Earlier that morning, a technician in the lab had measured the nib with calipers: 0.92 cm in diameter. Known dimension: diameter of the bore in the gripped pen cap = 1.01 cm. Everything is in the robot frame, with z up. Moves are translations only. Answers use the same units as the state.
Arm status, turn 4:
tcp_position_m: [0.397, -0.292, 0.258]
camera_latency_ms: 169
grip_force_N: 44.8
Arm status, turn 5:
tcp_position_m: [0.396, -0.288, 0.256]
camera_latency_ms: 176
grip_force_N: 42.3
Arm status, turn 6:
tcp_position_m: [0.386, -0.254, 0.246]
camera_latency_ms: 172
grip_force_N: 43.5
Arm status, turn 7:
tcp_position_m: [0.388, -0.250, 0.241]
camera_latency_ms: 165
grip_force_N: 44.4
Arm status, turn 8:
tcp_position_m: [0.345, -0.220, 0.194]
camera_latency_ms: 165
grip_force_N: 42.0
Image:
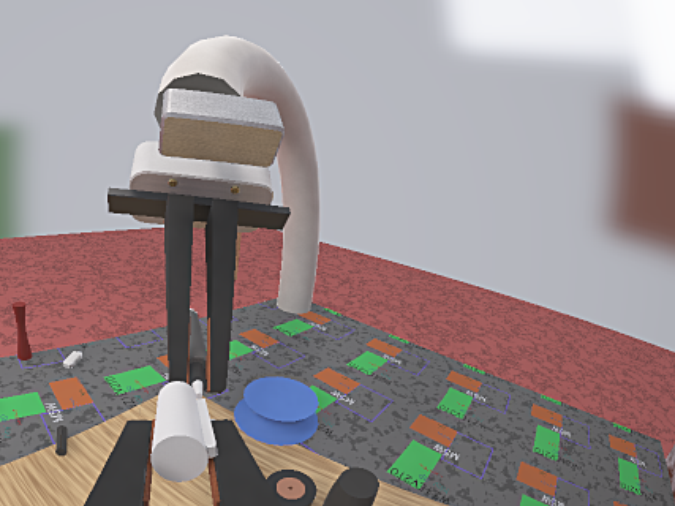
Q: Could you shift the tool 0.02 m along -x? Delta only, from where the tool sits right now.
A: [-0.020, 0.000, 0.000]
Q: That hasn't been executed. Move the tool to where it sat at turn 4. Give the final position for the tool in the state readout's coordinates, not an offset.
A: [0.397, -0.292, 0.258]
